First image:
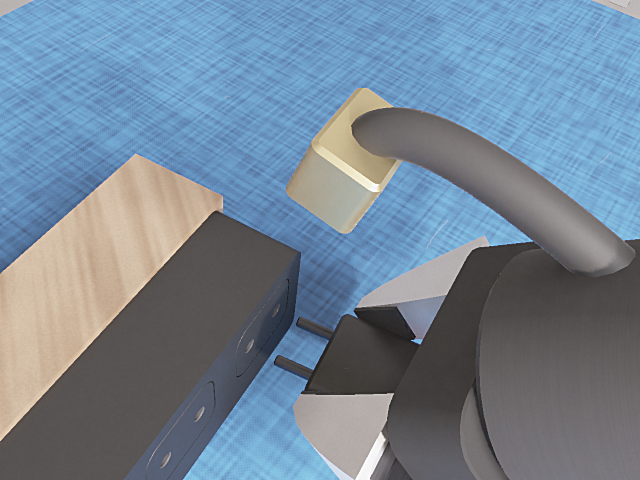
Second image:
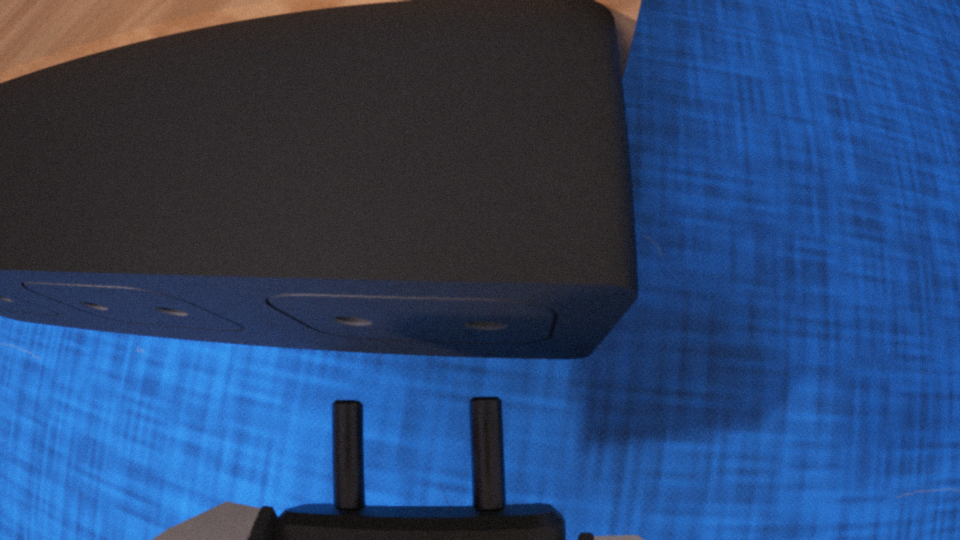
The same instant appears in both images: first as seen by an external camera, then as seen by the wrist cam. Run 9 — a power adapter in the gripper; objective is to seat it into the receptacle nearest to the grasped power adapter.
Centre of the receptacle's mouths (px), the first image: (263,327)
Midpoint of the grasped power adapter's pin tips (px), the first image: (287,339)
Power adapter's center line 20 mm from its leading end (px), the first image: (335,361)
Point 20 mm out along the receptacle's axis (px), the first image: (308,352)
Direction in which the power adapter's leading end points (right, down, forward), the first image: [-0.91, -0.37, 0.20]
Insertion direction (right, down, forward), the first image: [-0.87, -0.43, 0.25]
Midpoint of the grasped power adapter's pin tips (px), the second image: (414,399)
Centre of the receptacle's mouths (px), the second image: (417,323)
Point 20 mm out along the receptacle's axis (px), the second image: (408,469)
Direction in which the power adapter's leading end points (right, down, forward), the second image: [-0.04, -0.95, 0.31]
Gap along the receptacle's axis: 10.5 mm
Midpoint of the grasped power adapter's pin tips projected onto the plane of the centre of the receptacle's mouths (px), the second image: (419,324)
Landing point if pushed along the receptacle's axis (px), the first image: (263,327)
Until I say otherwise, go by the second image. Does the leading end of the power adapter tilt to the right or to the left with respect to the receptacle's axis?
Left
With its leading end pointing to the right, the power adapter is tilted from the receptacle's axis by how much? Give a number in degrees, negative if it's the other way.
-4
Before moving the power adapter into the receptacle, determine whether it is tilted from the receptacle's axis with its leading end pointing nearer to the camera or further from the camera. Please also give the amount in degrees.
Further, 1 degree
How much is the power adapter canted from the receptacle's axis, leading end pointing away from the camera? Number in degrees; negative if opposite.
1
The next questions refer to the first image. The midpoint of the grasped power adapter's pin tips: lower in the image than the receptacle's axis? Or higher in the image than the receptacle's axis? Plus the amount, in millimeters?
Higher, 0.2 mm
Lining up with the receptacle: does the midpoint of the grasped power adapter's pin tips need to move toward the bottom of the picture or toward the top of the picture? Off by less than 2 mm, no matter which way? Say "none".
none
